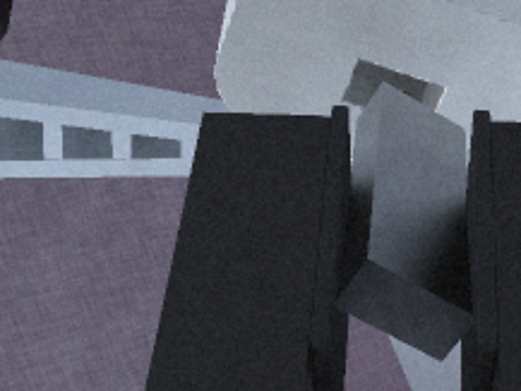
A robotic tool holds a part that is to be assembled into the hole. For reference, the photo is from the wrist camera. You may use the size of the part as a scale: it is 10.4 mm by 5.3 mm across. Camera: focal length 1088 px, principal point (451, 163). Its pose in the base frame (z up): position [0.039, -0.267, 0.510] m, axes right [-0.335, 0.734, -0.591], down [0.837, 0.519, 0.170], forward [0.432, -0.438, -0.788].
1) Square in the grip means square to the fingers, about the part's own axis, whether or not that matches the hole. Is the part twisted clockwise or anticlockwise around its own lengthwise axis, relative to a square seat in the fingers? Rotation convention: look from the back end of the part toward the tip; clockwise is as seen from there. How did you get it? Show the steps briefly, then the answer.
Across its tip, its midline runs from (370, 99) to (451, 147)
Square in the fingers, that would run from (363, 122) to (459, 125)
So it's rolled about 31° clockwise
Answer: clockwise
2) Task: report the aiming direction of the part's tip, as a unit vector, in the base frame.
[0.00, -0.64, -0.76]
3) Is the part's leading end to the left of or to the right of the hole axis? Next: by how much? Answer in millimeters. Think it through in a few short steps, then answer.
Tip at (411, 123), hole at (394, 94)
Gap along the axis ≈ 9.5 mm
Pushed straight in, it lands at (404, 86)
Its miss has a component of 12.1 px to the right
Scale that way ≈ 8.66 px/mm
Offset = 12.1 / 8.66 = 1.4 mm
Answer: right, 1.4 mm
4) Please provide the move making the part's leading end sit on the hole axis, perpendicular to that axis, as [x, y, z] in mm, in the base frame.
[1.4, -0.6, 0.6]
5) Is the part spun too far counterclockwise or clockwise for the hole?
Clockwise
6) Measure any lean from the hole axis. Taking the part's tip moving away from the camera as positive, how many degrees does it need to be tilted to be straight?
-2°
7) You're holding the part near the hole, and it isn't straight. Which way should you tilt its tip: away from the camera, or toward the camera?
toward
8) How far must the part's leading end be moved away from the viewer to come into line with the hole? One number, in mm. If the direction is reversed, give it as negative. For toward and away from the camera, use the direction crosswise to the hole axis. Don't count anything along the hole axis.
0.9
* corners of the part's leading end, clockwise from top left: (383, 80), (464, 129), (438, 165), (357, 118)
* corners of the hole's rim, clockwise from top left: (359, 59), (445, 88), (427, 128), (342, 101)
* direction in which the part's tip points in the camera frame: [-0.02, -0.47, 0.88]
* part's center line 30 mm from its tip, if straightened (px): (438, 287)
